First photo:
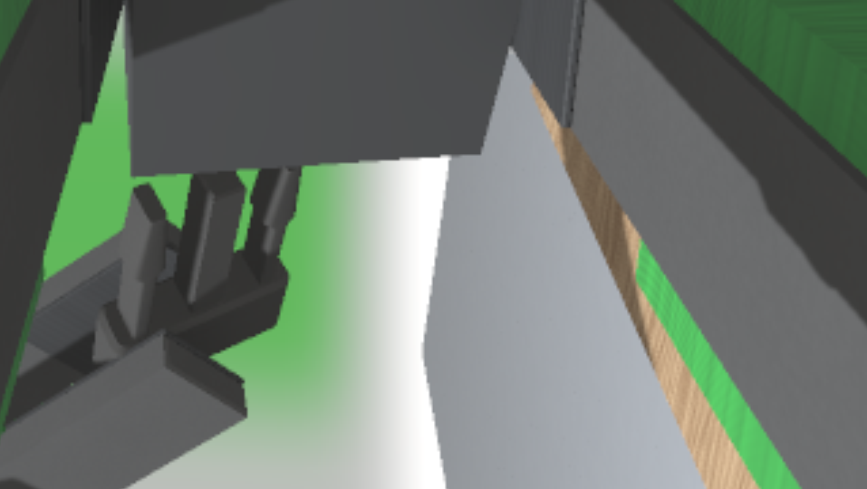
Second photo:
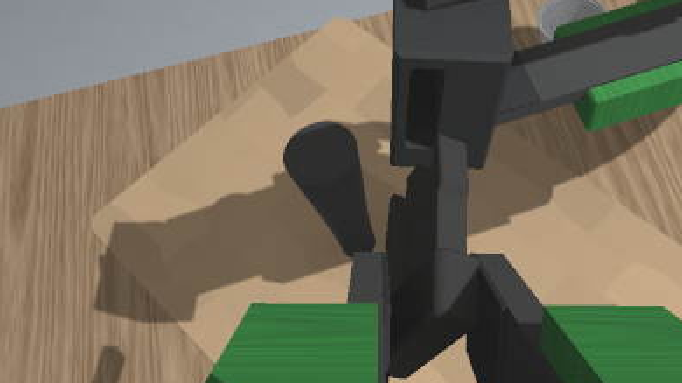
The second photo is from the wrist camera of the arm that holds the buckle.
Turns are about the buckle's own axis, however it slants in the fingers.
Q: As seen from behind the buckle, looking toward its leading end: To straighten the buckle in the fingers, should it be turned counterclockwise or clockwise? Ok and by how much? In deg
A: 22° counterclockwise
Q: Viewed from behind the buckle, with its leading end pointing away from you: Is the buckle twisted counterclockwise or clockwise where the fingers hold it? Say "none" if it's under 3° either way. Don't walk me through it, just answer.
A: Clockwise
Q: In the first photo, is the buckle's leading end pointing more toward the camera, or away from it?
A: Toward
